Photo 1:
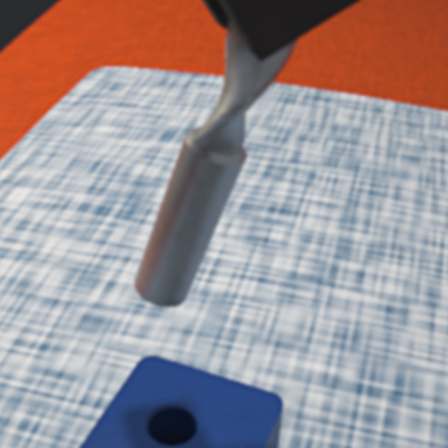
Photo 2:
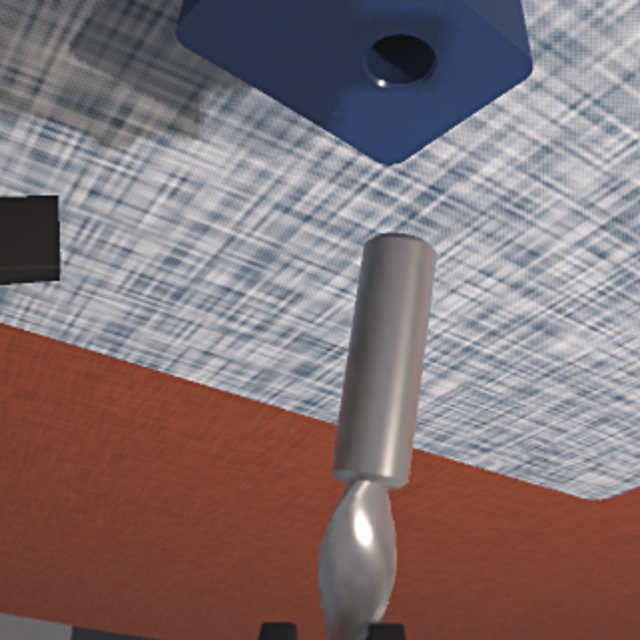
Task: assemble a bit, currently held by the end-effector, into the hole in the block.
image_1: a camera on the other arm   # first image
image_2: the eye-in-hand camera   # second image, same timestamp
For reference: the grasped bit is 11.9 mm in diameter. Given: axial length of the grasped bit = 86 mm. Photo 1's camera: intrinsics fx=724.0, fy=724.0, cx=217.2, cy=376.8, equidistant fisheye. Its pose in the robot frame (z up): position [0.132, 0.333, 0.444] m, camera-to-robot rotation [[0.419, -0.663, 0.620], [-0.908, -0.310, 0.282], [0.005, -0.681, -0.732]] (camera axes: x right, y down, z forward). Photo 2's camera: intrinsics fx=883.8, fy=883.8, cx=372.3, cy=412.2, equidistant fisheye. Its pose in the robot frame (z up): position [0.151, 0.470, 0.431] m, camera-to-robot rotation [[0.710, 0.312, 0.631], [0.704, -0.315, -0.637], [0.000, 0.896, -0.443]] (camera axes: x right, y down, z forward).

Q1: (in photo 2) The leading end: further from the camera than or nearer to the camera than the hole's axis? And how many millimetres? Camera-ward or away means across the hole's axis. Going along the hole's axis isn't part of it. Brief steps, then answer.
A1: Photo 2: leading end at [401, 243], hole at [399, 62]
Photo 1: leading end at [159, 291], hole at [173, 424]
Let g be the gap along the axis, d the offset away from photo 2's camera, and s the offset to the right in photo 2
s ≈ -0.6 mm
In photo 2 it looks 29.0 mm out along the axis: 0.66 g + 0.75 d = 29.0
In photo 1 it looks -1.2 mm across the axis (right is positive): 0.96 d - 0.3 s = -1.2
Solving: g = 45.6 mm, d = -1.4 mm
Final answer: 1.4 mm nearer
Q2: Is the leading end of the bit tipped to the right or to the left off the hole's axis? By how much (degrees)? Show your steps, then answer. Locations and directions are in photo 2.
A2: Leading end at [401, 243]
50 mm back along its center line: [358, 557]
If it were straight, that would be at [406, 544]
The difference has a component of 51.7 px to the left
At about 7.02 px/mm, that's 51.7 / 7.02 = 7.4 mm
Its tail end leans asin(7.4 / 50) = 9° that way, so its leading end points to the right
Final answer: 9 degrees right
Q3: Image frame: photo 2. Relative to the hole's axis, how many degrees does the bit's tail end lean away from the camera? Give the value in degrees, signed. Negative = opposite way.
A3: 17
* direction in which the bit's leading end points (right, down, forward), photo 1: [-0.32, 0.62, 0.71]
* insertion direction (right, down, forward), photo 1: [-0.01, 0.68, 0.73]
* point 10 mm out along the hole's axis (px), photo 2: [400, 97]
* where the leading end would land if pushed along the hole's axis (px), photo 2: [396, 57]
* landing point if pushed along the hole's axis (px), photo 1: [168, 427]
